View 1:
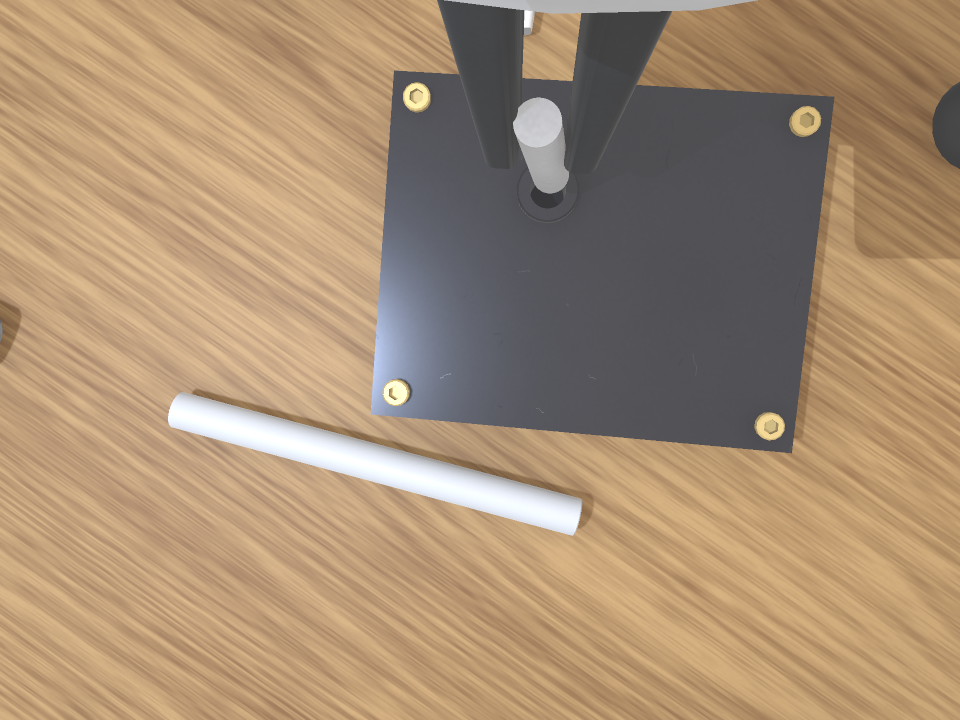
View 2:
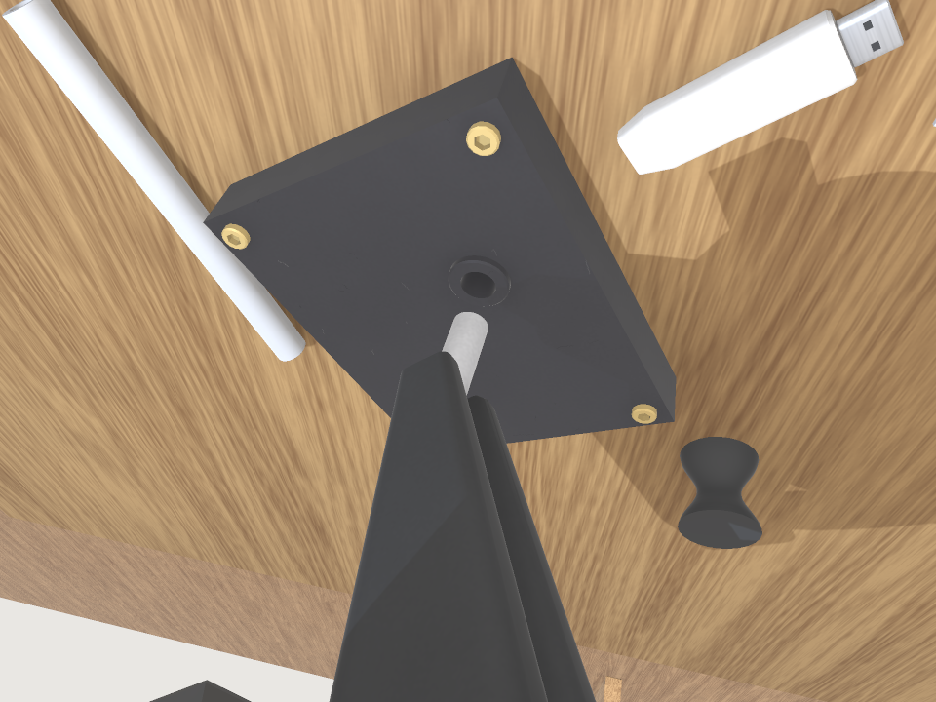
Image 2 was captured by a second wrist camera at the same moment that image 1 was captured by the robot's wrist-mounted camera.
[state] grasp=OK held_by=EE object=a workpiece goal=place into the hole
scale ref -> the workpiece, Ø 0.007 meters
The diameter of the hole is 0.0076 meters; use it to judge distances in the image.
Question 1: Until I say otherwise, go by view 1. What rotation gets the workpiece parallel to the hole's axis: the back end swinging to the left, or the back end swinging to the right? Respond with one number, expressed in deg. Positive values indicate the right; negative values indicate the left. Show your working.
Tip at [550, 175]
30 mm back along its center line: [540, 133]
If it were straight, that would be at [555, 139]
The difference has a component of 15.6 px to the left
At about 6.63 px/mm, that's 15.6 / 6.63 = 2.4 mm
Its back end leans asin(2.4 / 30) = 5° that way, so its tip points to the right
Answer: 5
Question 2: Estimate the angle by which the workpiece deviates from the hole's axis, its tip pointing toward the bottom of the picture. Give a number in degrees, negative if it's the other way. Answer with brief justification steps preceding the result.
Tip at [550, 175]
30 mm back along its center line: [540, 133]
If it were straight, that would be at [555, 139]
The difference has a component of 6.1 px toward the top of the picture
At about 6.74 px/mm, that's 6.1 / 6.74 = 0.9 mm
Its back end leans asin(0.9 / 30) = 2° that way, so its tip points toward the bottom of the picture
Answer: 2
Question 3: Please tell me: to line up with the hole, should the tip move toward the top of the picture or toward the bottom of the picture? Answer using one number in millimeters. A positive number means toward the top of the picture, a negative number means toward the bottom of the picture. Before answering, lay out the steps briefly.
Tip at [550, 175], hole at [547, 190]
Gap along the axis ≈ 11.6 mm
Pushed straight in, it lands at [549, 185]
Its miss has a component of 5.1 px toward the top of the picture
Scale that way ≈ 4.84 px/mm
Offset = 5.1 / 4.84 = 1.1 mm
Answer: -1.1
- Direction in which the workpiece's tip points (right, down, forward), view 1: [0.15, -0.05, 0.99]
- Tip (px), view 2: [470, 325]
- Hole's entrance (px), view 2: [478, 285]
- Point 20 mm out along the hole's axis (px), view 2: [456, 357]
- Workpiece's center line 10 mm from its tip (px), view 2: [458, 360]
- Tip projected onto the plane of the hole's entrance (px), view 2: [483, 284]
